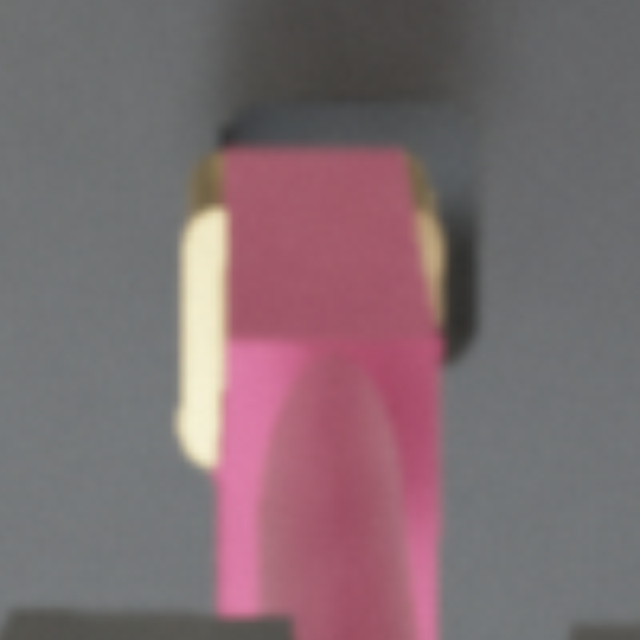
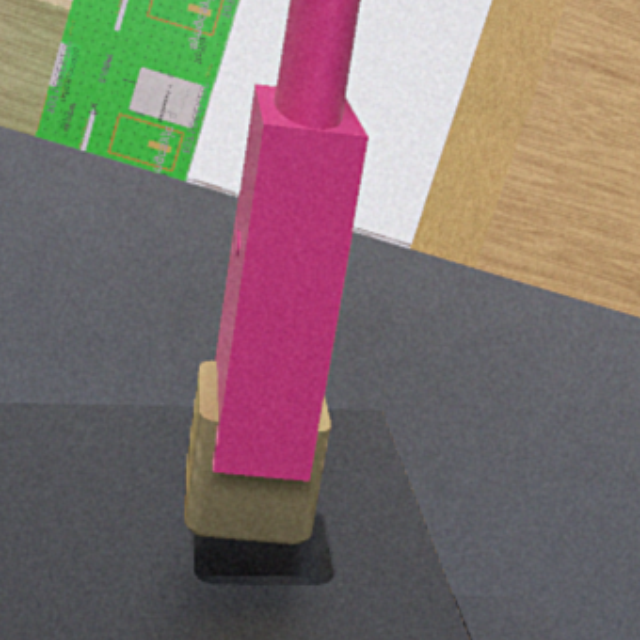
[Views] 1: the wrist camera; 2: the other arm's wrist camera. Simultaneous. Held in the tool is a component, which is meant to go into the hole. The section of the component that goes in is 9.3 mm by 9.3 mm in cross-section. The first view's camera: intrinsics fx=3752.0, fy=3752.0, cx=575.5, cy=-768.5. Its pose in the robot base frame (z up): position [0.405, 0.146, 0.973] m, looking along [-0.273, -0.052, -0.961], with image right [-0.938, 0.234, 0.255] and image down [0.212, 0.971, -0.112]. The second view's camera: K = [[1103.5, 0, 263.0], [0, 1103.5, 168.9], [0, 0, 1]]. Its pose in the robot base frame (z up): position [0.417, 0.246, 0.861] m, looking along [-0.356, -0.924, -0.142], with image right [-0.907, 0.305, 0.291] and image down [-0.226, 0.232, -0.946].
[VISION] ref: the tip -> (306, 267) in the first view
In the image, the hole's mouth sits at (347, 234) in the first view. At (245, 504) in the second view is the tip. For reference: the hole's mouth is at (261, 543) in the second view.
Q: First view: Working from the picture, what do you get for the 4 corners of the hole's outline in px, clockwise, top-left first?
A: (220, 102), (478, 104), (475, 366), (216, 364)
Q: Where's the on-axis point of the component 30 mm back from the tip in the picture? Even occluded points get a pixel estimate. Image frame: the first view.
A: (328, 531)
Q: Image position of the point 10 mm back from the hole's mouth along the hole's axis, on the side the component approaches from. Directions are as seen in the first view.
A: (334, 290)
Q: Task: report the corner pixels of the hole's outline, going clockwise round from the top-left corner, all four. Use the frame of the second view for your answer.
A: (193, 506), (320, 508), (337, 584), (194, 583)
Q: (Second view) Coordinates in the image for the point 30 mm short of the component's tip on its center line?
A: (306, 118)
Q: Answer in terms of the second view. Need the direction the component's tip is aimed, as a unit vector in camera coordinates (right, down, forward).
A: [-0.14, 0.95, 0.27]
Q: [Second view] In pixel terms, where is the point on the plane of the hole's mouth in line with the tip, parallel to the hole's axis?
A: (243, 547)
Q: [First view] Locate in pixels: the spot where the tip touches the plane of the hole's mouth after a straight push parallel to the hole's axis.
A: (312, 248)
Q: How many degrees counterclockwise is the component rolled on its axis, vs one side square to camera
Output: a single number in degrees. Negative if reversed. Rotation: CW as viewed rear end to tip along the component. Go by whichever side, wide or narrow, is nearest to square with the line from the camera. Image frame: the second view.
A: +7
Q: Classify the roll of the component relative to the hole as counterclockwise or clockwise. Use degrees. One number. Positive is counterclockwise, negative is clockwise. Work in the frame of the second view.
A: 0
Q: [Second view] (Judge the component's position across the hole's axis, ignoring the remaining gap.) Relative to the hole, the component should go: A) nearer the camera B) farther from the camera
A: B
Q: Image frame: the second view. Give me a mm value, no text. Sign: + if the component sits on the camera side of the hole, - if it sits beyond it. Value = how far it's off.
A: 1
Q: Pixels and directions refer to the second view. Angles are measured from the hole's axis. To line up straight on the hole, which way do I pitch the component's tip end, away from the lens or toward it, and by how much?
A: Toward the lens, 3°
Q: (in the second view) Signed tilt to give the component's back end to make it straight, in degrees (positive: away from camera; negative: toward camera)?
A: +3°
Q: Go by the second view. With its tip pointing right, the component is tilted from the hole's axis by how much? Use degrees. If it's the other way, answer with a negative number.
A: -5
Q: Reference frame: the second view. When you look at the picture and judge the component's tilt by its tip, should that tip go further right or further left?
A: The tip should go further right.
